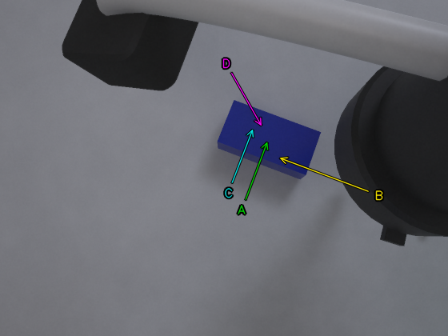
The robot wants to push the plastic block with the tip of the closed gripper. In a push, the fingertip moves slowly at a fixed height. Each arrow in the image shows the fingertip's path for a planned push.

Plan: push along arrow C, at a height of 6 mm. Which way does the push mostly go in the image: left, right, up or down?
up

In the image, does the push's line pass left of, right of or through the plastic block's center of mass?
Left of it

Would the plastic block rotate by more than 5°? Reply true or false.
true
